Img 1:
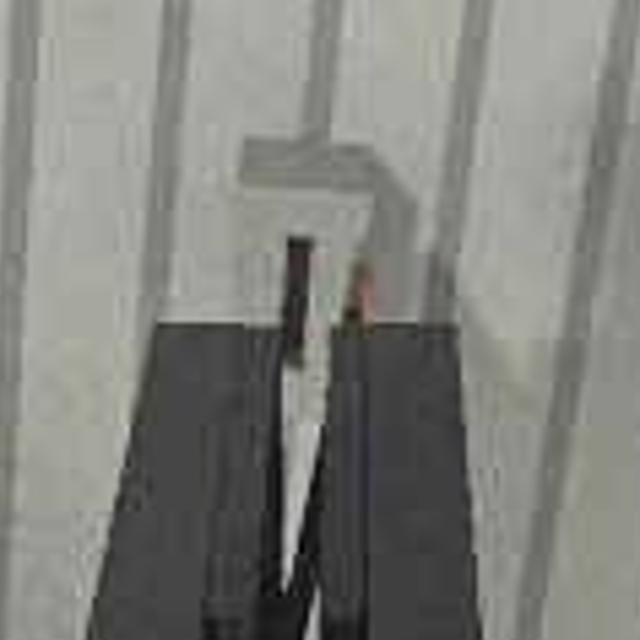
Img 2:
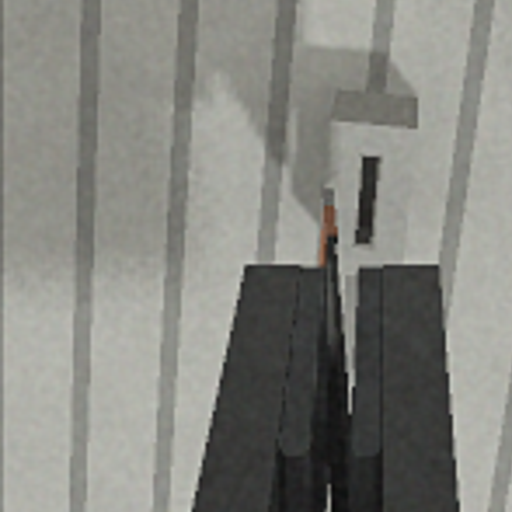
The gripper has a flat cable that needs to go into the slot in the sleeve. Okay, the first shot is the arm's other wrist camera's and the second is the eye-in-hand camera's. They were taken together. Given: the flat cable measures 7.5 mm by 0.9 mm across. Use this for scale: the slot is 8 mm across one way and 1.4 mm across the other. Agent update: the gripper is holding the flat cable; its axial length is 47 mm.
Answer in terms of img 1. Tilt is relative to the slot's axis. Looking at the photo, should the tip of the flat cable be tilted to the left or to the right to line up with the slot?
To the left.

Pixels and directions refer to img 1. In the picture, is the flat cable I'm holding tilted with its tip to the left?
No

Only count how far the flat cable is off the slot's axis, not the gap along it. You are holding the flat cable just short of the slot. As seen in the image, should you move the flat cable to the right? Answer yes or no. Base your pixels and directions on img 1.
No

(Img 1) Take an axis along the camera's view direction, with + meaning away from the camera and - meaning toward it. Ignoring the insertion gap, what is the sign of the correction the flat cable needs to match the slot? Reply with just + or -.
+

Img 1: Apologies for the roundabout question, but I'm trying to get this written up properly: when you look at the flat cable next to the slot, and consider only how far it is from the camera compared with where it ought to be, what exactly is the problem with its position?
It's too close to the camera

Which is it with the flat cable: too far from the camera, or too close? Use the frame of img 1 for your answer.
Too close to the camera, 1 mm.

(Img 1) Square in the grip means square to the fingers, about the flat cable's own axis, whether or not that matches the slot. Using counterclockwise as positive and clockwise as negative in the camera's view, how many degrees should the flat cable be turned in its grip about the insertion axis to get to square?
+5.9°

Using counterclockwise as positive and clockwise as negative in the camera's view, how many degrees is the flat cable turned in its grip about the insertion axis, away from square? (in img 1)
-5.9°
